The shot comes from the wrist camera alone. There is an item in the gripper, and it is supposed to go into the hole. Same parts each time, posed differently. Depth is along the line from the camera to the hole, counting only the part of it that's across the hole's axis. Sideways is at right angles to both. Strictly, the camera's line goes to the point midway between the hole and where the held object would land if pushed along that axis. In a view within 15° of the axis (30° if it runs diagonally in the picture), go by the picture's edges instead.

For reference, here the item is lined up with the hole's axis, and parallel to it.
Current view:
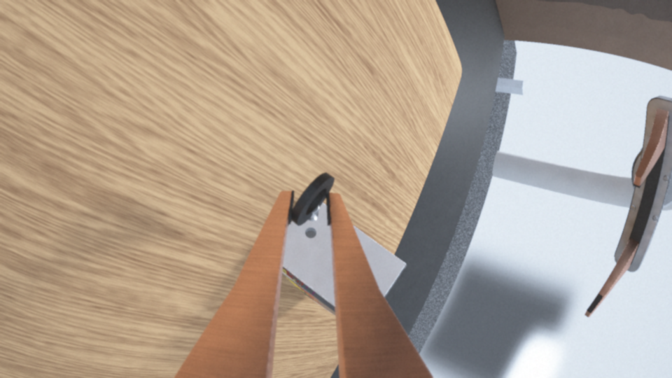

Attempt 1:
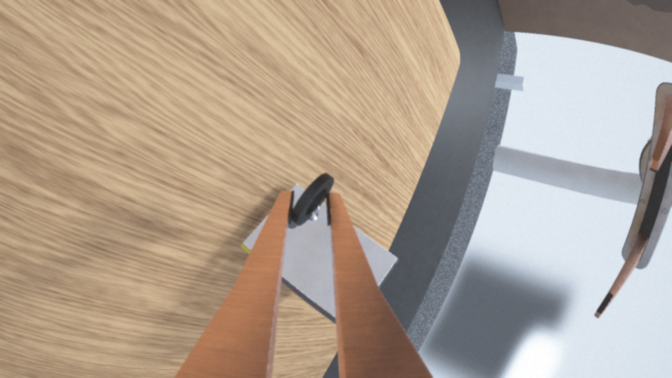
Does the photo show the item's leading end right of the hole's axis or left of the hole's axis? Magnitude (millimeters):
right, 10 mm

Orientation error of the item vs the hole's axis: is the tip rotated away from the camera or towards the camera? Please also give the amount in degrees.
0°
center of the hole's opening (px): (291, 222)

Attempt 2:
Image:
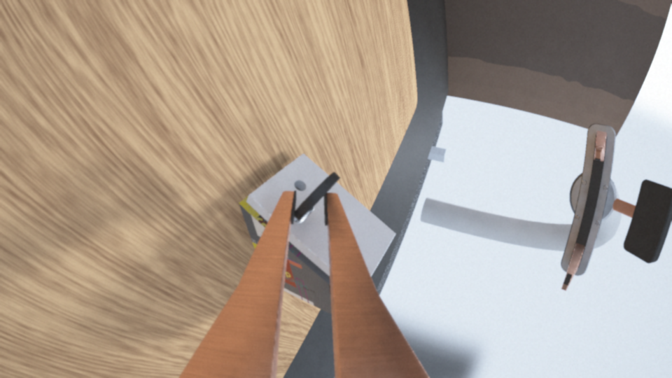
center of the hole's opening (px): (300, 185)

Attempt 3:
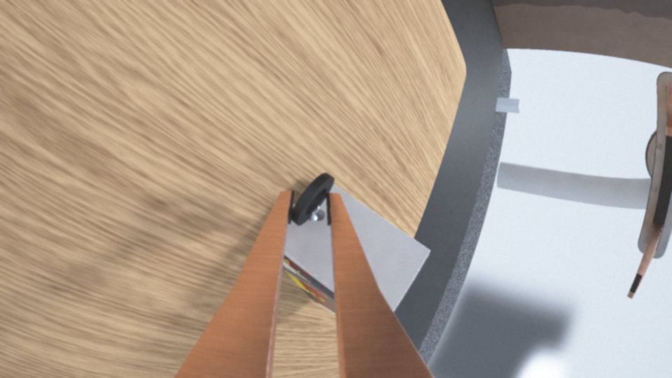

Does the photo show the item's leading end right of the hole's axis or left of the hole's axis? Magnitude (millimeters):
left, 3 mm

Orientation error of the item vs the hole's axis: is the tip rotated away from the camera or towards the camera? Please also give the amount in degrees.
away, 5°
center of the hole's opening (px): (318, 214)

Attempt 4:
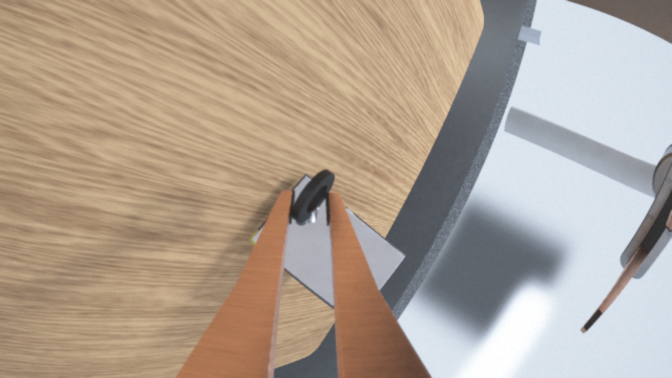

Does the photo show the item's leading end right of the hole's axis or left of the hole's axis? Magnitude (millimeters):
right, 4 mm

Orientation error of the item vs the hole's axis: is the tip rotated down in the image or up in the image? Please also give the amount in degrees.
down, 22°
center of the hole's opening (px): (301, 219)

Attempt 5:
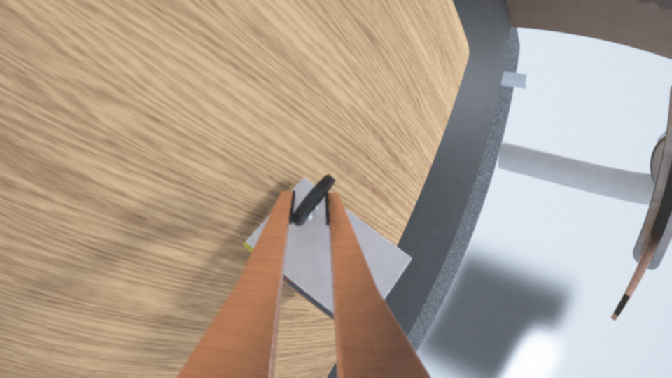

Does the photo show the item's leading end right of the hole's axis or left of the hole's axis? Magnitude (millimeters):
right, 4 mm

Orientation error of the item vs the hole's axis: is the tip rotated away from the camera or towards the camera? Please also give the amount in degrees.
away, 1°
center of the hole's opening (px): (298, 219)

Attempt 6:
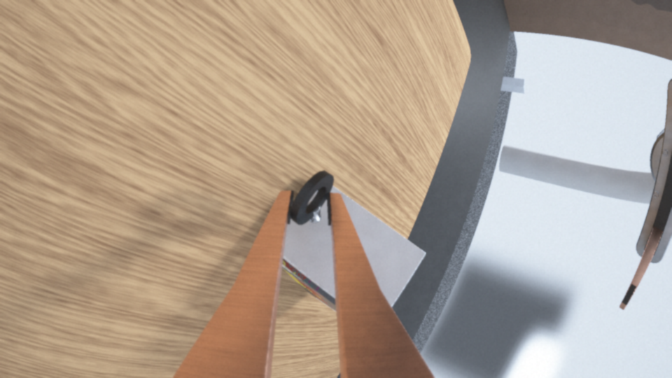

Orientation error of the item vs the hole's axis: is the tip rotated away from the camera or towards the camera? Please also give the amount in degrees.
towards, 3°
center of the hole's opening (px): (314, 216)

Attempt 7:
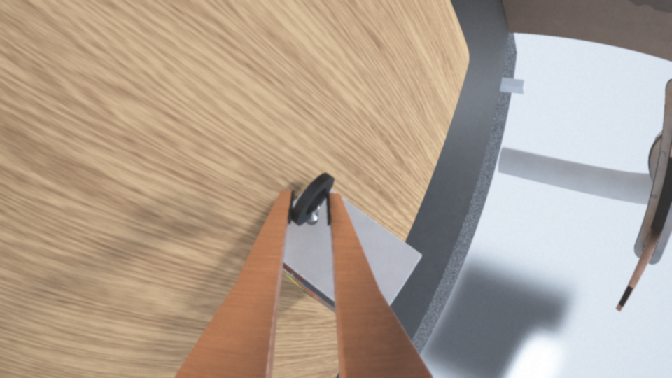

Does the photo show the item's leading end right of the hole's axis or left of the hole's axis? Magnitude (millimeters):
0 mm

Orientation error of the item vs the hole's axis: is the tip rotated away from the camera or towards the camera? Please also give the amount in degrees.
0°
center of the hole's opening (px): (311, 218)
